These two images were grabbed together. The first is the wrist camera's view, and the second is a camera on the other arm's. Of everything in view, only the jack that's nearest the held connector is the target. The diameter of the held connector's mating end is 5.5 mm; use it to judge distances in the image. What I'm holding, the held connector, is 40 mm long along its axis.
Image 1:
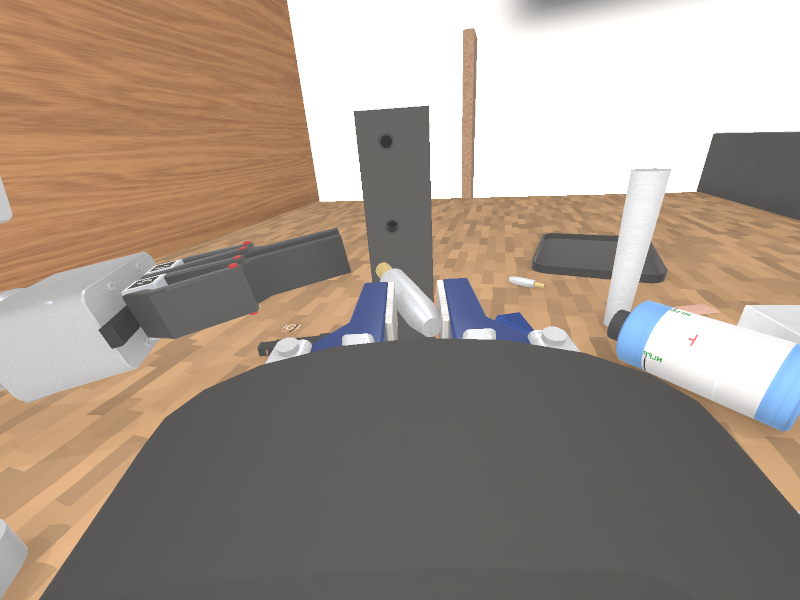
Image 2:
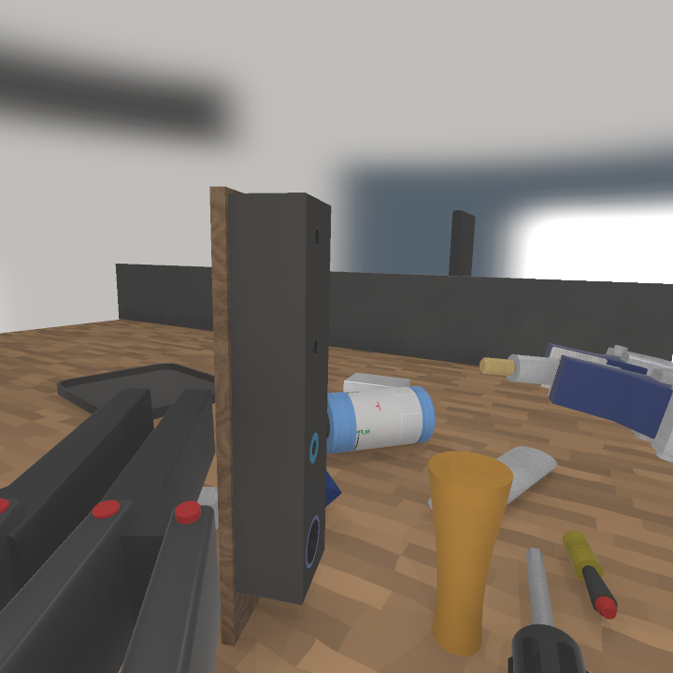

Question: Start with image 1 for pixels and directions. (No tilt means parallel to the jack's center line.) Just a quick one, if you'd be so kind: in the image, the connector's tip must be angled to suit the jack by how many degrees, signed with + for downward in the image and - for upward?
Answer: +4°
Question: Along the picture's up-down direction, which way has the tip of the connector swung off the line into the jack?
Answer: Upward
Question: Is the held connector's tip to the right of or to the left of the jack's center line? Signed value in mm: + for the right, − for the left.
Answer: -3.1
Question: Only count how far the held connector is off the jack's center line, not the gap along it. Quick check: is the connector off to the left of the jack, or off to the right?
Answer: It's off to the left.
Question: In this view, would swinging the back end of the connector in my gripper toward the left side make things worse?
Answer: No
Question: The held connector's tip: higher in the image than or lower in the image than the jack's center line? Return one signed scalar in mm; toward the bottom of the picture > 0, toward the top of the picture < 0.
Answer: 2.0
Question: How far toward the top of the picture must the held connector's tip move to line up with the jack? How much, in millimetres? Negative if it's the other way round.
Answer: 2.0
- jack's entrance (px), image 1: (392, 226)
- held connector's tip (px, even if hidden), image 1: (382, 268)
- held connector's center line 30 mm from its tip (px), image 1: (416, 309)
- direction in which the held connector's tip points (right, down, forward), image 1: [-0.37, -0.46, 0.81]
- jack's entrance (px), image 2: (315, 346)
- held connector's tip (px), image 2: (482, 365)
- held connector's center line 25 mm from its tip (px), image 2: (550, 371)
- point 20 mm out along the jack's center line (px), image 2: (369, 350)
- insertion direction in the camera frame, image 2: [-0.97, -0.06, 0.22]
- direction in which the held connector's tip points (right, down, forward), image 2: [-0.98, -0.09, -0.15]
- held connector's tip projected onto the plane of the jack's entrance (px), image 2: (313, 353)
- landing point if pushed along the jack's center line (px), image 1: (386, 230)
